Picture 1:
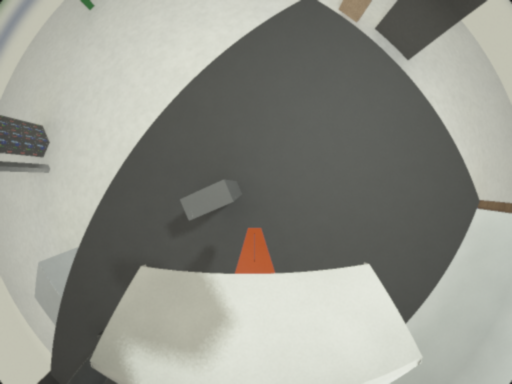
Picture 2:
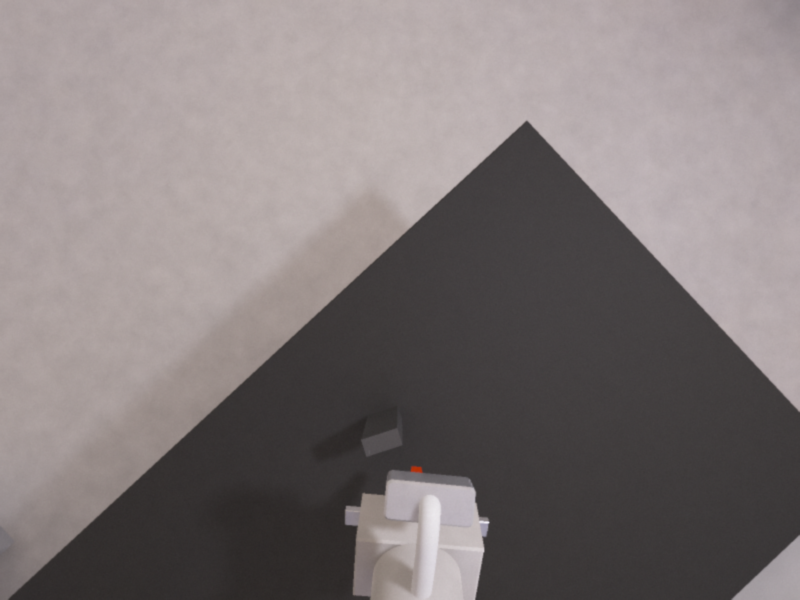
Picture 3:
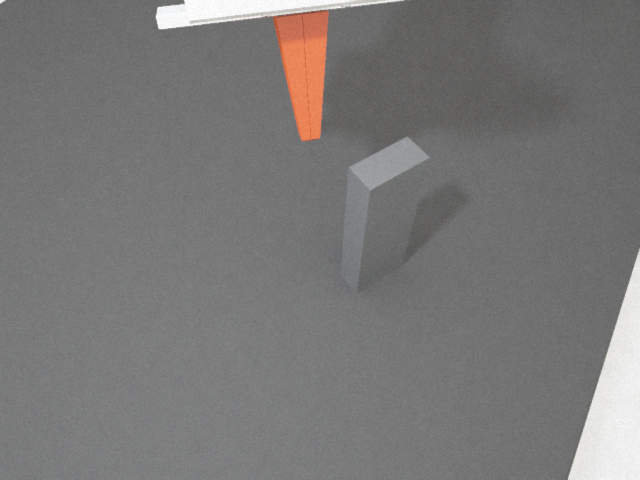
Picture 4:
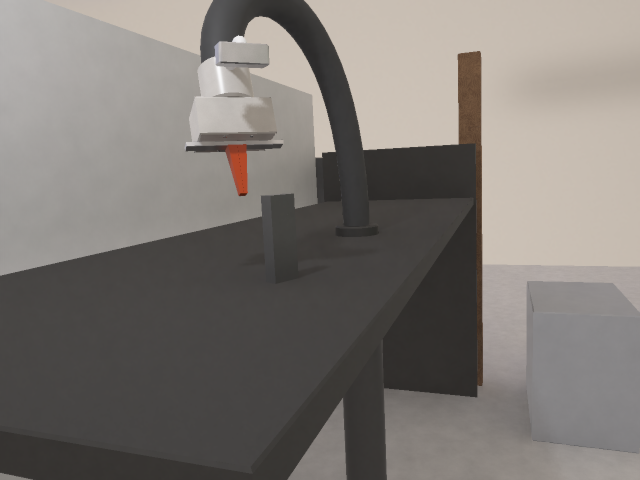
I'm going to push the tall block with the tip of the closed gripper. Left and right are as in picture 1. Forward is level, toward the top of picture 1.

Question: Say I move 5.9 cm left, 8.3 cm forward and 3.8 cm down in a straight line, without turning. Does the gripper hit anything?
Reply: Yes
